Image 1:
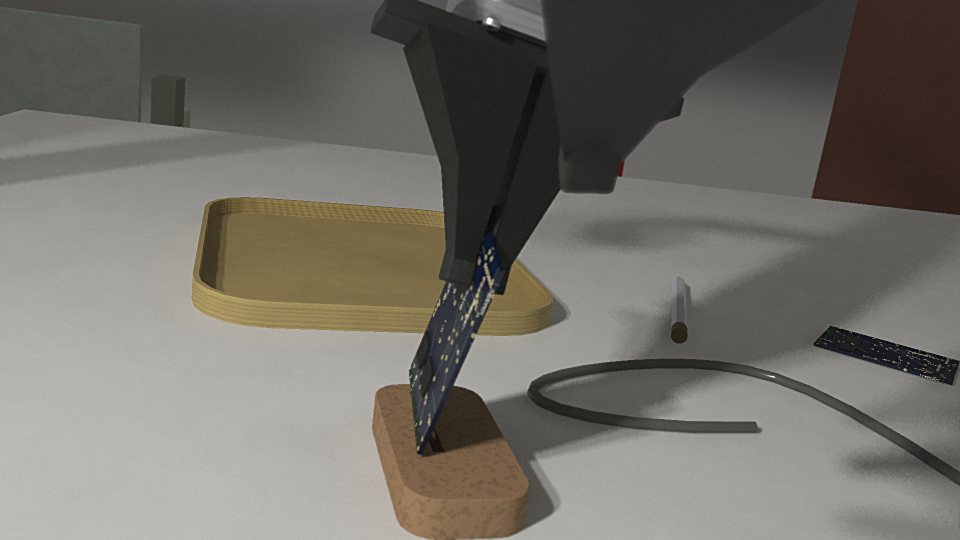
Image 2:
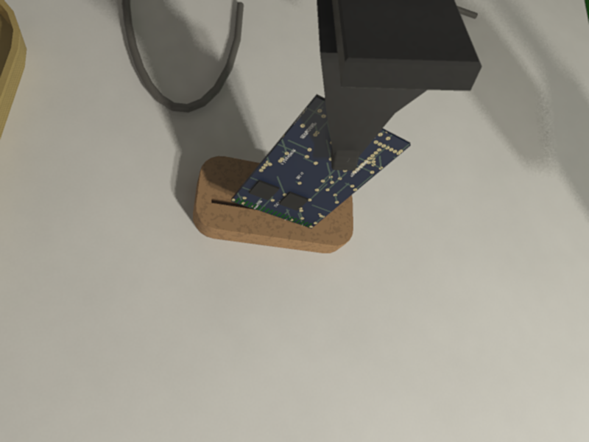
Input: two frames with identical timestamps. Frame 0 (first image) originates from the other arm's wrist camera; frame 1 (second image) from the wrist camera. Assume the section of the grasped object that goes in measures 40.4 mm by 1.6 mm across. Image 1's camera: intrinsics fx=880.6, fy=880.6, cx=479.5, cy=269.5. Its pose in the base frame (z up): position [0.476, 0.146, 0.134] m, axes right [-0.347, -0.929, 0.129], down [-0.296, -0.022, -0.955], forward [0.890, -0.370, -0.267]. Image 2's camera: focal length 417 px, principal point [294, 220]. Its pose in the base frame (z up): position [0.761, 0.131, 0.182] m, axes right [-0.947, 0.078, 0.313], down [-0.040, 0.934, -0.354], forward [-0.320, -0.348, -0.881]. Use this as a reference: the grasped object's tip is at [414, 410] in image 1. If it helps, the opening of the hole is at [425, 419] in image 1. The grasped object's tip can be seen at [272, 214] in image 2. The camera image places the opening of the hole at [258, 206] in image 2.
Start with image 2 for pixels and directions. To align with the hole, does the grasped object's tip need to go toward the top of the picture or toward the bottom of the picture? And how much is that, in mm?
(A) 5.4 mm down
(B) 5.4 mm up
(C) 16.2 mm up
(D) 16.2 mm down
B

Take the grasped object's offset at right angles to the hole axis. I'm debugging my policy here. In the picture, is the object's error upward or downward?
Downward

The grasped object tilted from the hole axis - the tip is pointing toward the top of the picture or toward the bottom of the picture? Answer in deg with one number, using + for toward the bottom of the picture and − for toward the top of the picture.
10

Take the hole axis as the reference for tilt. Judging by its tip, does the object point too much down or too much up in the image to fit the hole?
down

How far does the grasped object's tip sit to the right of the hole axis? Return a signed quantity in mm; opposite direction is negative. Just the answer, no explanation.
5.3

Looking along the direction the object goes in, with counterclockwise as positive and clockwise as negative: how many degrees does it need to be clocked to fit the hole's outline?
3°
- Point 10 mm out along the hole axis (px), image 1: [429, 390]
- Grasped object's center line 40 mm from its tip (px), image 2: [325, 161]
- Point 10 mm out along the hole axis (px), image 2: [263, 197]
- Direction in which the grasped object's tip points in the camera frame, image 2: [-0.53, 0.48, 0.70]
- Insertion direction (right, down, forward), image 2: [-0.31, 0.35, 0.88]
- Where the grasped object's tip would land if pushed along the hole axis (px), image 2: [269, 219]
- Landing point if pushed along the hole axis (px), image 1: [412, 427]

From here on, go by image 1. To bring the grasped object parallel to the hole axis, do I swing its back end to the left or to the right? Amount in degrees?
Left, 14°

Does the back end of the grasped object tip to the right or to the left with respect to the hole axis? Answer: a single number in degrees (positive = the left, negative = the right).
-14
